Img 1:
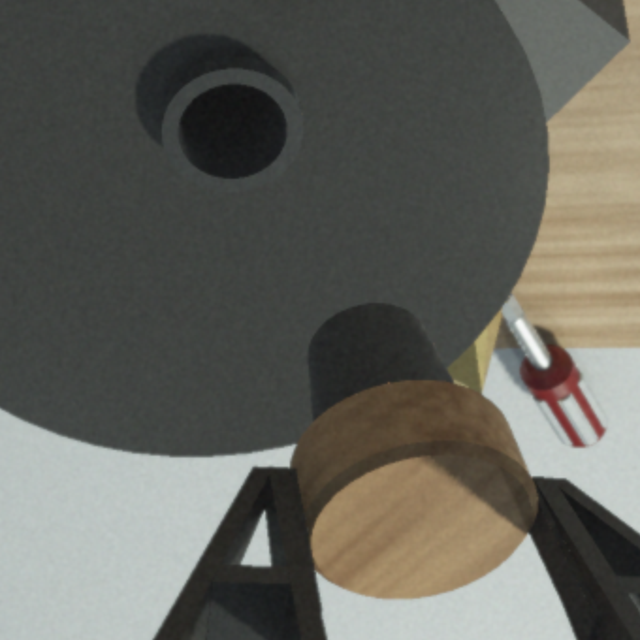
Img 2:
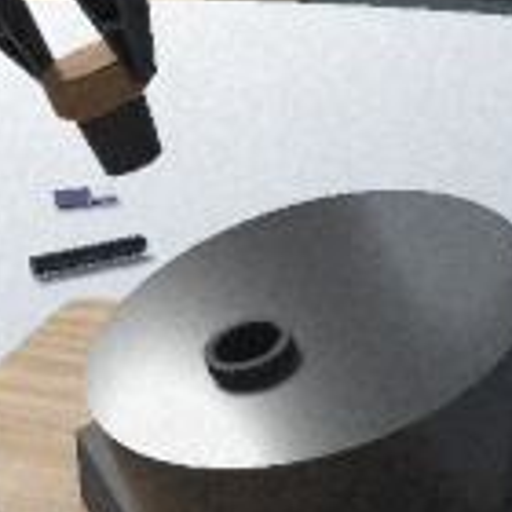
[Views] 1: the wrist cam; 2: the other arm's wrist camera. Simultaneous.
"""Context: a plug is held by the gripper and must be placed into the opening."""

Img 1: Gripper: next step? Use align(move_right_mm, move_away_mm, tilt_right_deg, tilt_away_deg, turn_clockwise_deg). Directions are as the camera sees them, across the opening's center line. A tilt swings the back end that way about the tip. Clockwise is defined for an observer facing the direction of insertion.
align(-14.3, -3.3, -3, -1, 0)

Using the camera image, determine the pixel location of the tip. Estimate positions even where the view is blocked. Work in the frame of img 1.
[367, 349]

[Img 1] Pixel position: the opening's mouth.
[232, 132]

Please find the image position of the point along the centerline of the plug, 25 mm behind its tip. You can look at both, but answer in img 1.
[413, 506]

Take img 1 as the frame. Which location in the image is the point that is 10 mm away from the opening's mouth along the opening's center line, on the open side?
[235, 164]

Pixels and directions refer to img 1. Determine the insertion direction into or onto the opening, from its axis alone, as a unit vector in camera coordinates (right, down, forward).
[-0.03, -0.58, 0.81]

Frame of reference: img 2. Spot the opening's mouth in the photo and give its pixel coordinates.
[246, 342]

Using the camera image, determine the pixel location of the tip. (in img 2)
[133, 160]

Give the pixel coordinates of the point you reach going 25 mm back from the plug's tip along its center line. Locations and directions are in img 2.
[93, 70]

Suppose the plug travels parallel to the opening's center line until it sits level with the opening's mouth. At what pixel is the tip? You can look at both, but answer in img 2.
[202, 336]

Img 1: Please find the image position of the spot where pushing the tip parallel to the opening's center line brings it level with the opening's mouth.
[319, 135]
